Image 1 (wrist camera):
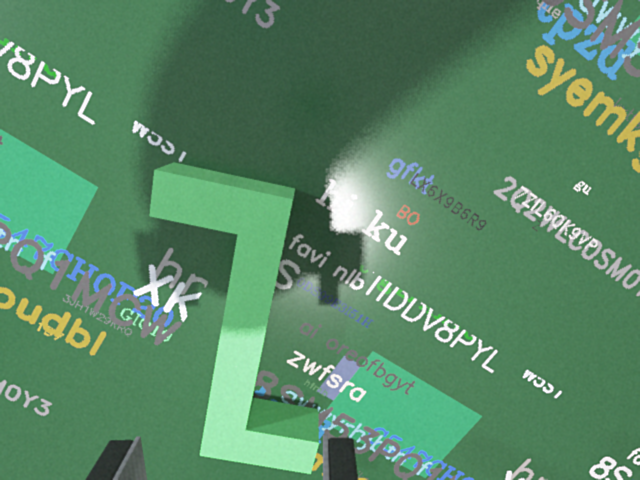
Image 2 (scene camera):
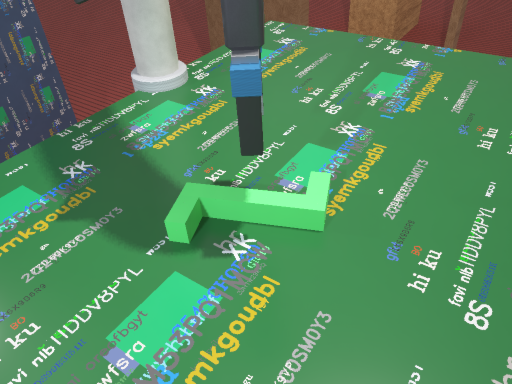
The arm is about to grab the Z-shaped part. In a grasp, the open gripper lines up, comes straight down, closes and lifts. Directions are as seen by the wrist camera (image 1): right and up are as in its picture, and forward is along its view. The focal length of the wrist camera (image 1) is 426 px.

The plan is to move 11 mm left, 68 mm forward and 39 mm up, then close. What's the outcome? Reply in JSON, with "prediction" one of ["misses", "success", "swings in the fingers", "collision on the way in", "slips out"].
{"prediction": "success"}

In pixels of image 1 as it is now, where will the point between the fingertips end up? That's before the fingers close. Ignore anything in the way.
[239, 306]

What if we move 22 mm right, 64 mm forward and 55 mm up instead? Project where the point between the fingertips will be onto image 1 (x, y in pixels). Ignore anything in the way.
[308, 274]

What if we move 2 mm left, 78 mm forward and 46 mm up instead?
[261, 288]

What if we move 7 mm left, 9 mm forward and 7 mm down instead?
[219, 464]
